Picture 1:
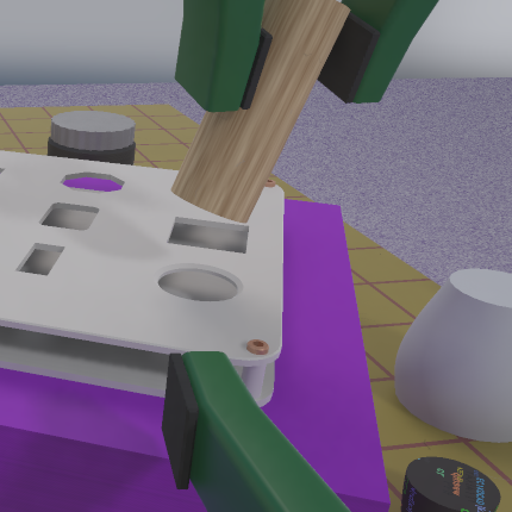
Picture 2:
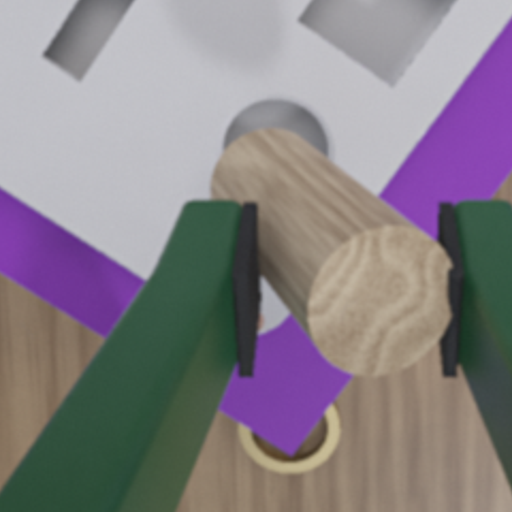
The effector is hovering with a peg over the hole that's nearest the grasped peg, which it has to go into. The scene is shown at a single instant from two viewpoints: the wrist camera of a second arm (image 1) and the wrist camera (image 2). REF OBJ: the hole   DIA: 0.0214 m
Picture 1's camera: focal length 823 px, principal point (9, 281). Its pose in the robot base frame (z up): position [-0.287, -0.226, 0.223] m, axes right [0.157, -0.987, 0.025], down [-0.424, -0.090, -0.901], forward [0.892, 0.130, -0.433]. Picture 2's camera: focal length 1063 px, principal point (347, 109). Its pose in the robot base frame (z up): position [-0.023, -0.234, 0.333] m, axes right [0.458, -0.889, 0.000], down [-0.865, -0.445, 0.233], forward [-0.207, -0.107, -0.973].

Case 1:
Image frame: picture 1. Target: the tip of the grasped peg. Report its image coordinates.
(208, 205)
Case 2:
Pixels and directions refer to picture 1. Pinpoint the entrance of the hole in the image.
(198, 281)
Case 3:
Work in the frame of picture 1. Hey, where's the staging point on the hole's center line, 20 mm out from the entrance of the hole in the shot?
(207, 211)
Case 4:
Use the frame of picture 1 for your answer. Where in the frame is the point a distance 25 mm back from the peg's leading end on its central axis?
(251, 113)
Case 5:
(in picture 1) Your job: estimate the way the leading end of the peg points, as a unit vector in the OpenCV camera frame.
[-0.36, 0.88, 0.30]
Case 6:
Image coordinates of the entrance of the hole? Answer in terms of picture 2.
(275, 152)
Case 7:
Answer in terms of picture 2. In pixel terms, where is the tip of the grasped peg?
(267, 185)
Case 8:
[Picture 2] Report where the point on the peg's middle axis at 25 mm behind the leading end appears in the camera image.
(311, 229)
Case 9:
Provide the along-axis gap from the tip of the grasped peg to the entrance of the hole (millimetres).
22
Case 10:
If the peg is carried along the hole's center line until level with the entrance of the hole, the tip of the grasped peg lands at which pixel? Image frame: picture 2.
(275, 152)
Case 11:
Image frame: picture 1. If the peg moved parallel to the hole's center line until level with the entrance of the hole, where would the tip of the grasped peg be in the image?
(198, 281)
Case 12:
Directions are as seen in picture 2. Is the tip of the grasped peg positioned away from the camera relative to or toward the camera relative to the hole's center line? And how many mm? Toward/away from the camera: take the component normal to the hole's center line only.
0 mm
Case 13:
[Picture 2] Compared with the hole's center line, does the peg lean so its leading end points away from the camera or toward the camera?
Away
